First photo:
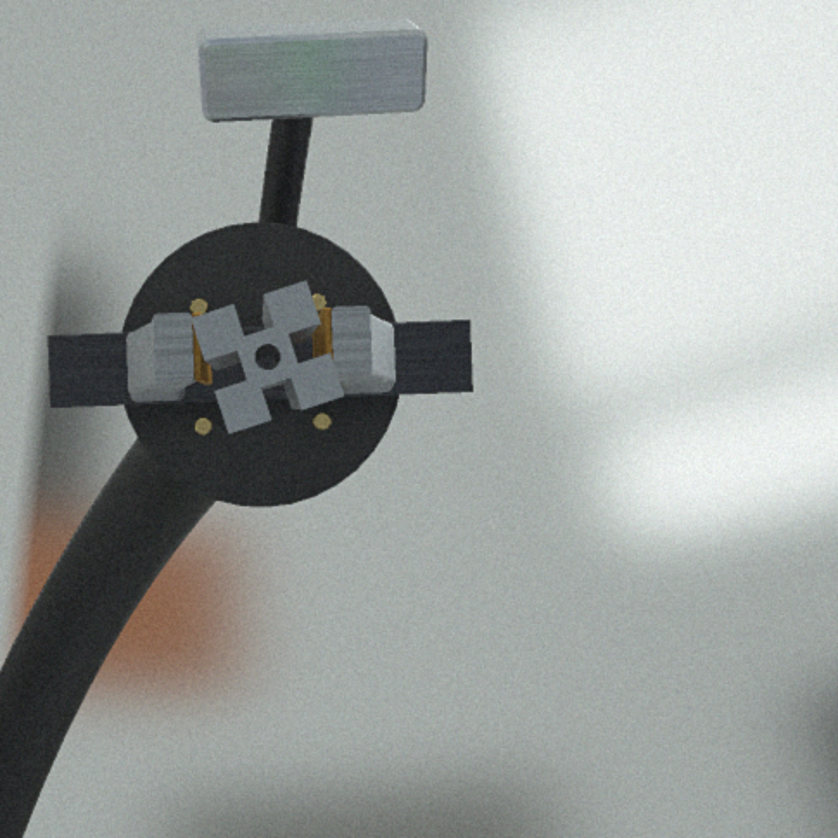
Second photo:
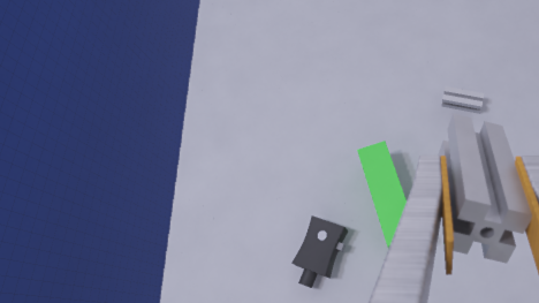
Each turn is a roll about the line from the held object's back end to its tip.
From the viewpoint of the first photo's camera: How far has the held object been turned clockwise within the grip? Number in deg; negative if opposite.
-16
